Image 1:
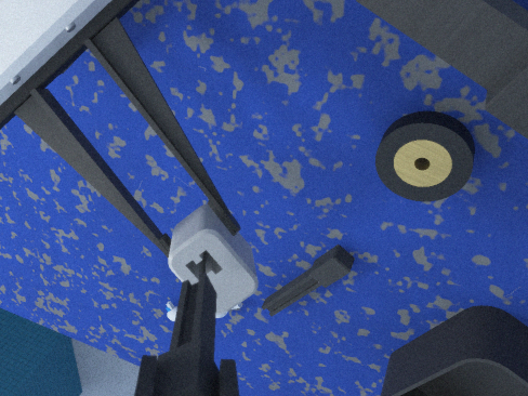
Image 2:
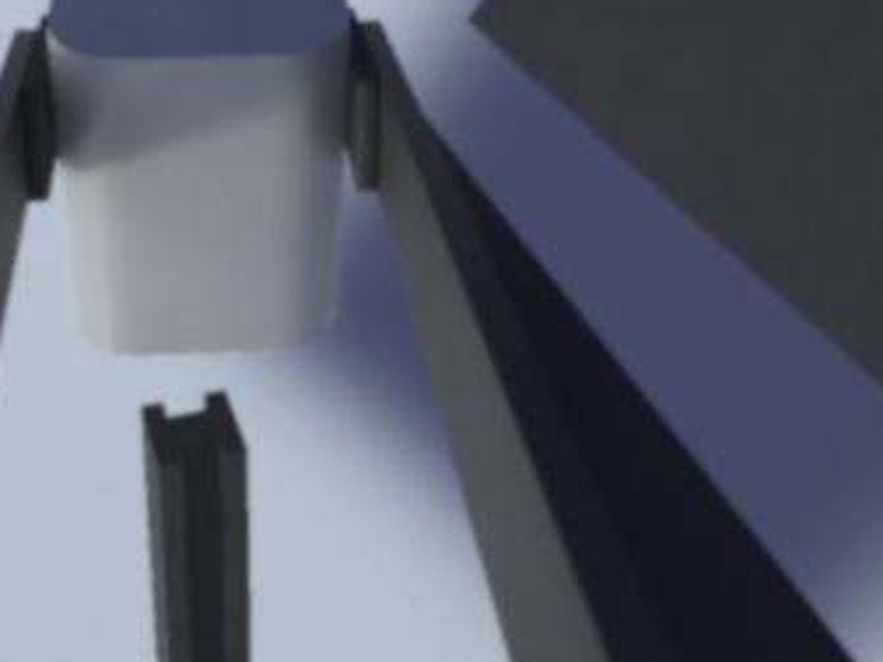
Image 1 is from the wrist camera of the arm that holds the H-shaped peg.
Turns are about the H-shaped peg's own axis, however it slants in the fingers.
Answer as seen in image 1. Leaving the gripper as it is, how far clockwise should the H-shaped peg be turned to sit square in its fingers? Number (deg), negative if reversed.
+29.2
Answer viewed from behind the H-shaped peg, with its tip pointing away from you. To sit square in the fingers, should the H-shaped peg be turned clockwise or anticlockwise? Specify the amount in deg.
29.2° clockwise
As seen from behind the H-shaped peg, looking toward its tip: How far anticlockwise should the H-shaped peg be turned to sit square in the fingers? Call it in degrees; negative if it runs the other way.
-29.2
